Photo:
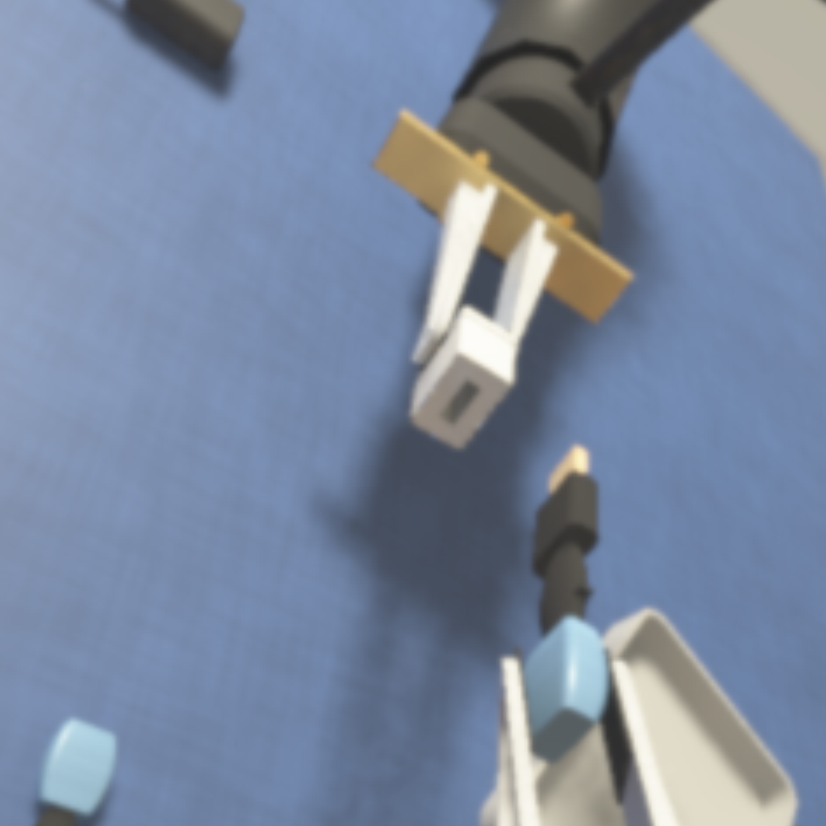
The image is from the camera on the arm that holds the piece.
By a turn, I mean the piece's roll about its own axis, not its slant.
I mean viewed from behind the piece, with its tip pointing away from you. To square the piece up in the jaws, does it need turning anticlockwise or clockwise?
anticlockwise
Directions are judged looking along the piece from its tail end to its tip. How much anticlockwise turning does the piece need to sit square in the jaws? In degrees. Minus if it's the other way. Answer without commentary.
29
